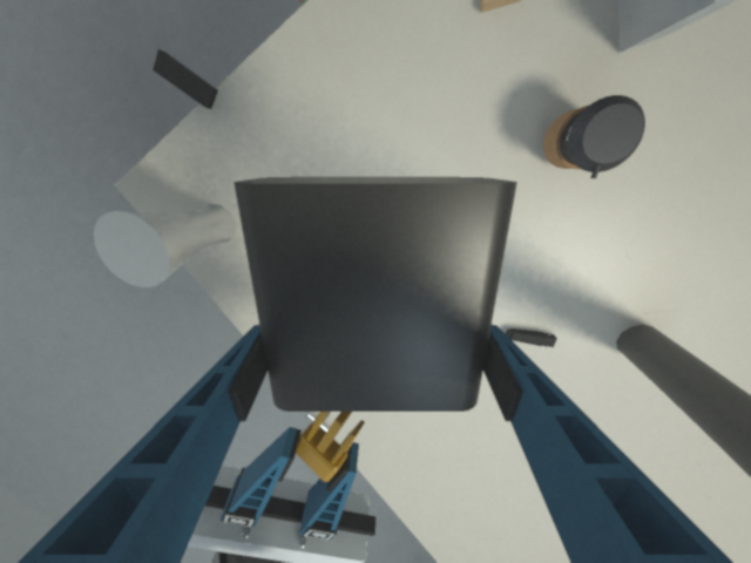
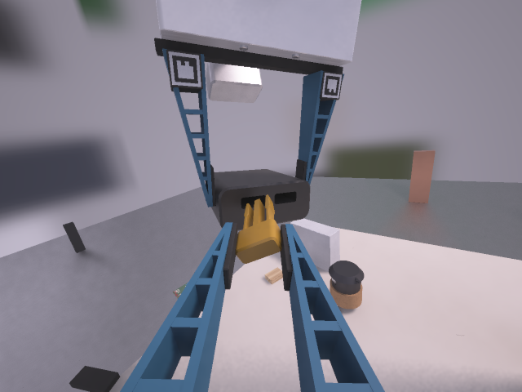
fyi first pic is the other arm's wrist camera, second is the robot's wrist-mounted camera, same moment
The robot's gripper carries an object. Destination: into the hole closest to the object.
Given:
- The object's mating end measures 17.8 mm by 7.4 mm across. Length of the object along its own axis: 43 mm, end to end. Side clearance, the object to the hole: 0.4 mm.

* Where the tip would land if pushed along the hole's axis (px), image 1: (342, 392)
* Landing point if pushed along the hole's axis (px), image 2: (253, 199)
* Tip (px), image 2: (259, 203)

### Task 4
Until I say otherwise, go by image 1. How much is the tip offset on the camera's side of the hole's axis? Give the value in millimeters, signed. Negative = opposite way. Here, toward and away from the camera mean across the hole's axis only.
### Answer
2.0

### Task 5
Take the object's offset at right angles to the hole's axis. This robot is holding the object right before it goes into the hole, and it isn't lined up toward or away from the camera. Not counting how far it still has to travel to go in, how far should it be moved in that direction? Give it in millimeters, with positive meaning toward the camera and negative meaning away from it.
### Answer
-2.0 mm
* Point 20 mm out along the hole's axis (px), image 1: (345, 427)

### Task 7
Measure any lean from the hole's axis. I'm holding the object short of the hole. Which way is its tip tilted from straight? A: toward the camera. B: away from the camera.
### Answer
A

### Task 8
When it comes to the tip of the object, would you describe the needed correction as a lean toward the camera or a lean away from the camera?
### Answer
Away
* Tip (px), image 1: (344, 415)
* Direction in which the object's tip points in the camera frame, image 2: [0.01, -0.49, 0.87]
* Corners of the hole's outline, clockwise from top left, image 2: (240, 197), (265, 194), (265, 205), (241, 209)
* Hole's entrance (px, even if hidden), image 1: (343, 388)
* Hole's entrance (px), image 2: (253, 202)
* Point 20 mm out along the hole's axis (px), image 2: (264, 210)
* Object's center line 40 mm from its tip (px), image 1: (317, 455)

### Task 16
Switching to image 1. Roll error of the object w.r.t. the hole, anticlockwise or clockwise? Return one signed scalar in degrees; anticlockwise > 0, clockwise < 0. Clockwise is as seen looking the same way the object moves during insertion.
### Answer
29

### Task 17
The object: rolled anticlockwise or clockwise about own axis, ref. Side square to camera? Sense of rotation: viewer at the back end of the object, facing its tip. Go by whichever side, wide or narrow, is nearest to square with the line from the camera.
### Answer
Anticlockwise

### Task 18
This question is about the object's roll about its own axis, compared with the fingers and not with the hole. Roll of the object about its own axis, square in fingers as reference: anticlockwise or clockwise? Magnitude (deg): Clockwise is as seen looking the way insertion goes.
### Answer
Anticlockwise, 29°
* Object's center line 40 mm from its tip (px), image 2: (258, 247)
